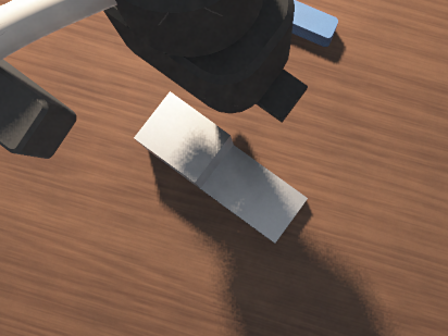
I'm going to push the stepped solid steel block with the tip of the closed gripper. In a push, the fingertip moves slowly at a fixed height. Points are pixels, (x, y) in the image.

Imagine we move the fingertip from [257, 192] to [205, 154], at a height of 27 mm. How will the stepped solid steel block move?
It slides along with almost no turn.
